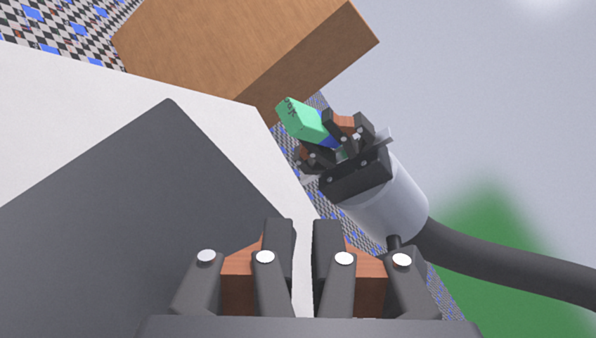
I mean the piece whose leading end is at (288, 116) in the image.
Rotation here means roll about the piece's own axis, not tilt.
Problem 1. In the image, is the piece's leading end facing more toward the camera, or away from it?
toward
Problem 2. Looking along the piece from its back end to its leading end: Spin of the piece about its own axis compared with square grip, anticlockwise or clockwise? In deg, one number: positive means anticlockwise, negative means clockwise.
-9
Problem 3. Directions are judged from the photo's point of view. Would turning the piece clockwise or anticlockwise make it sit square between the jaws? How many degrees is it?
clockwise, 9 deg
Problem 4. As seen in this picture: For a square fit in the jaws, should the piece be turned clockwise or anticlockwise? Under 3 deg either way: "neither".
clockwise
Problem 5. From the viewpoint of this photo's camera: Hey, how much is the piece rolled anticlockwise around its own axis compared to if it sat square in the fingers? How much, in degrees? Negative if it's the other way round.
9
